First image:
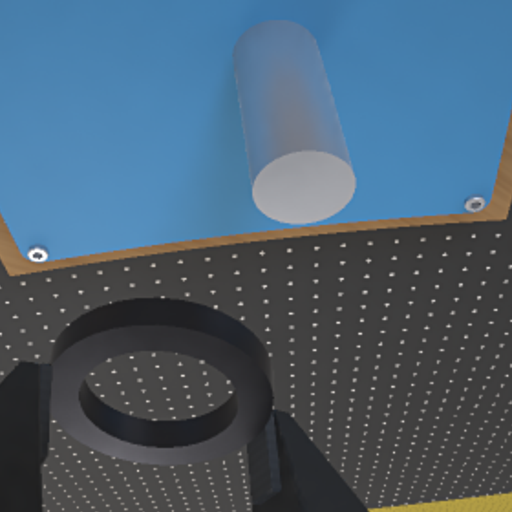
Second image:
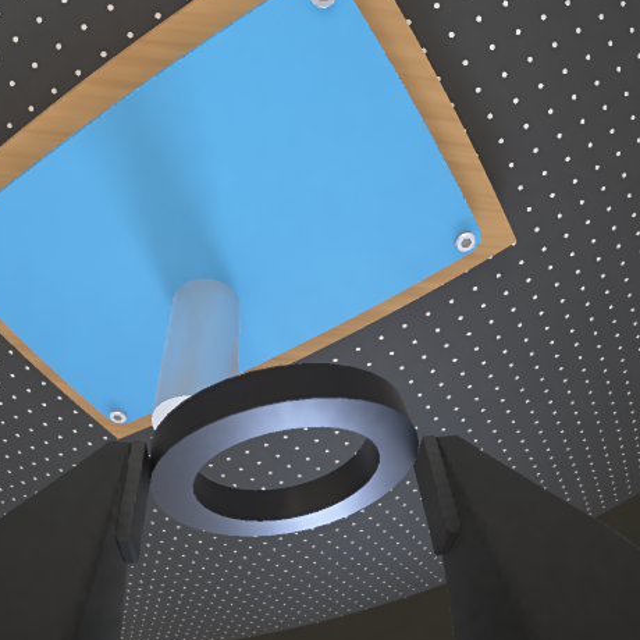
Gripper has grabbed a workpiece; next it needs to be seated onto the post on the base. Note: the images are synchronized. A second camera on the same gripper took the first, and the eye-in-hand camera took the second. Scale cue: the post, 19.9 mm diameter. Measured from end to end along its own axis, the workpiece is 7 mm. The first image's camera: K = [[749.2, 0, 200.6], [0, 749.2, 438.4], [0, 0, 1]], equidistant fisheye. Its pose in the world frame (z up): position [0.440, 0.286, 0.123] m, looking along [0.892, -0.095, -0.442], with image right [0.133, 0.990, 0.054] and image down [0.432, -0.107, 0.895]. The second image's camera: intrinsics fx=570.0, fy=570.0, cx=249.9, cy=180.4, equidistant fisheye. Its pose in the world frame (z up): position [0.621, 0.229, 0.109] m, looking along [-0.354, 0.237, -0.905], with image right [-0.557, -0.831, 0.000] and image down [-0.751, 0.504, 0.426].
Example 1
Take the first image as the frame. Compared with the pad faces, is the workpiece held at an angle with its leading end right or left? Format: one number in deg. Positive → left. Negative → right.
-8
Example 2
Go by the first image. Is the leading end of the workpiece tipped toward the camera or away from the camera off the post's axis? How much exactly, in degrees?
away, 8°
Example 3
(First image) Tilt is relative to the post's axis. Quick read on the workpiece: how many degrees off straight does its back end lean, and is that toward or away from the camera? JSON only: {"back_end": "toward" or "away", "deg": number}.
{"back_end": "toward", "deg": 8}
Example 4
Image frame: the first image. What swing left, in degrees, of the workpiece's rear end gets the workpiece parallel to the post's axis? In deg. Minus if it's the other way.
-4
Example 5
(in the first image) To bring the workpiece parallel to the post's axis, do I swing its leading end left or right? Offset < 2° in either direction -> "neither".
left
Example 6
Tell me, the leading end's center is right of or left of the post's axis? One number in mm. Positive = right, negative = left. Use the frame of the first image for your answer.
-30.4
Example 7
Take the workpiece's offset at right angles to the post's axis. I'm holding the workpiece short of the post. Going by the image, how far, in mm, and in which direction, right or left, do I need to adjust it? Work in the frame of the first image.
30.4 mm, right
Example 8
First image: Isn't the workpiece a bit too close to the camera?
No
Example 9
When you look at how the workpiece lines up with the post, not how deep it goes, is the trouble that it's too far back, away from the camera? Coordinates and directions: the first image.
Yes
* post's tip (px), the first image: [304, 189]
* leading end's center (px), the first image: [160, 375]
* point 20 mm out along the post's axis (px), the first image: [319, 269]
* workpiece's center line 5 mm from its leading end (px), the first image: [158, 396]
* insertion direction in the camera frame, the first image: [-0.05, -0.90, 0.44]
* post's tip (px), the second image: [194, 424]
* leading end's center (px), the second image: [280, 446]
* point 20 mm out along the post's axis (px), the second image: [187, 494]
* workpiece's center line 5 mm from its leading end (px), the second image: [286, 472]
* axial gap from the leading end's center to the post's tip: 29.2 mm
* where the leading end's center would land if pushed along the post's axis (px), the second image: [274, 331]
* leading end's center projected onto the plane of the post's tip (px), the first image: [157, 255]
